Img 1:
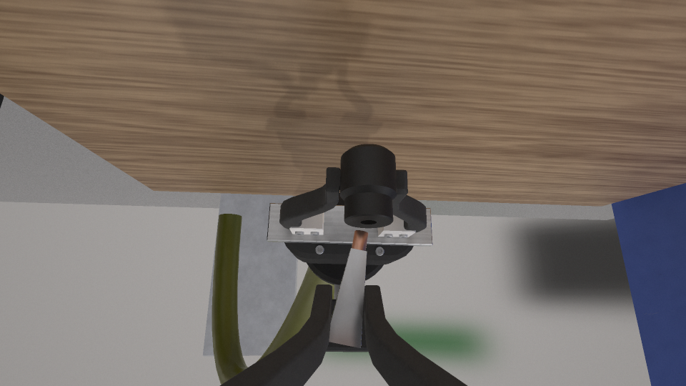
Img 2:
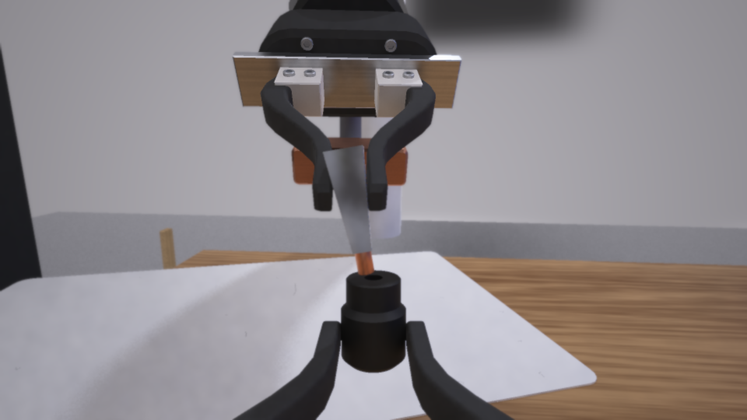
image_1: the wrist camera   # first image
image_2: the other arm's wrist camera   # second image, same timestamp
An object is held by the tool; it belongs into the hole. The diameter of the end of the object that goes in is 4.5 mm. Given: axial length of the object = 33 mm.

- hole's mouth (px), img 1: x=368, y=222
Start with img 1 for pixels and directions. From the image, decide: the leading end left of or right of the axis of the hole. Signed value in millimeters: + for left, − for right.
2
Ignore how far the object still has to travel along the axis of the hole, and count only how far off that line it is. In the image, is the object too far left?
Yes
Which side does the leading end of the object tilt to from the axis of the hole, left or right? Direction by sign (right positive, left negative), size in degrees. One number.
10
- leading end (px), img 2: x=366, y=272
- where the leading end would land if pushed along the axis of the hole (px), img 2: x=366, y=281
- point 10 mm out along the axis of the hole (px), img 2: x=373, y=242
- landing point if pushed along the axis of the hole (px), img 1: x=361, y=224
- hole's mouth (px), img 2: x=373, y=277
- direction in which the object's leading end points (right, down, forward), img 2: [0.17, 0.98, 0.14]
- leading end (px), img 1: x=361, y=232
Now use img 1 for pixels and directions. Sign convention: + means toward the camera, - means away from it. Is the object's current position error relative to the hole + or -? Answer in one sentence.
The error is -.
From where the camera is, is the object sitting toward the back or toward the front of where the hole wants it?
back
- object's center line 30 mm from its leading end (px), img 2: x=346, y=161
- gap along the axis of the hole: 2 mm
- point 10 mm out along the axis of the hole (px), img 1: x=368, y=253
